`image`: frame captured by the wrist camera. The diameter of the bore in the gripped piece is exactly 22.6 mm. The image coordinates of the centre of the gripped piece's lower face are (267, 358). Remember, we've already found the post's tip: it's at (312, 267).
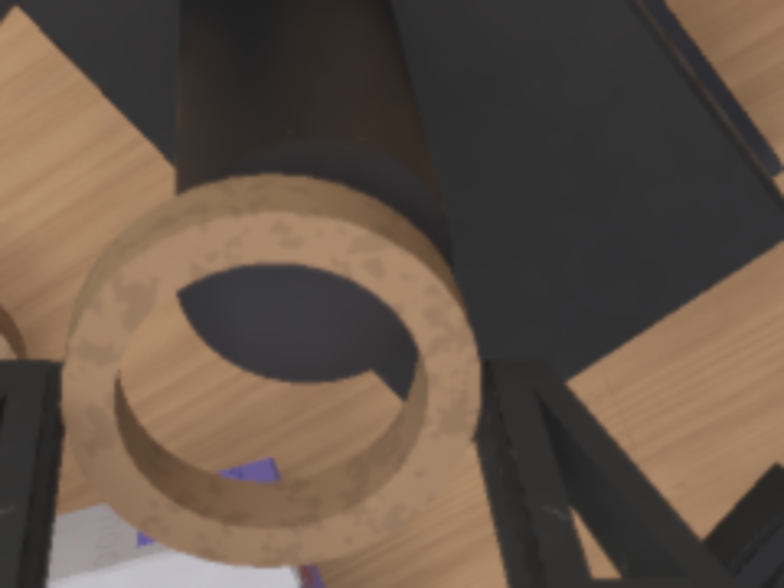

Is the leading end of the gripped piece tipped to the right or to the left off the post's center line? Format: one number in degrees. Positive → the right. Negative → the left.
0
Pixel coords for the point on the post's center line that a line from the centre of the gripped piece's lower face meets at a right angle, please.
(314, 282)
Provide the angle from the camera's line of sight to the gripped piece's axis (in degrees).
31 deg
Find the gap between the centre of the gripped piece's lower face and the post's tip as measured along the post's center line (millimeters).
2.2 mm
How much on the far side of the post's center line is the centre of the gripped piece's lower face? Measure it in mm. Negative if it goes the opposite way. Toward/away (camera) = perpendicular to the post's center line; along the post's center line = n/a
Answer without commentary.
6.2
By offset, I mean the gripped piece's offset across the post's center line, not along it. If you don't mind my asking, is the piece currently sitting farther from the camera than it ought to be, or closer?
farther
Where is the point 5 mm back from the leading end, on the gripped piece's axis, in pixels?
(270, 393)
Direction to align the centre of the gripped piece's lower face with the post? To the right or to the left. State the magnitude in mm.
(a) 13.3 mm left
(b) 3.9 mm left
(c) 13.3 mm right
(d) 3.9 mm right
d
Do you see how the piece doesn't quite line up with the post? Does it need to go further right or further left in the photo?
It needs to go further right.
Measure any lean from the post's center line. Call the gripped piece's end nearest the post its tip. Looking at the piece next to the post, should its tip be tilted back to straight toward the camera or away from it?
Its tip should be tilted back toward the camera.
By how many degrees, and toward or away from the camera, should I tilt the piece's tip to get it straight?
2 degrees, toward the camera.
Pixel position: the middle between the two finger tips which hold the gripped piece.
(268, 385)
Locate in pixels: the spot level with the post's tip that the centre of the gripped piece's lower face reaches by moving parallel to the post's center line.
(266, 342)
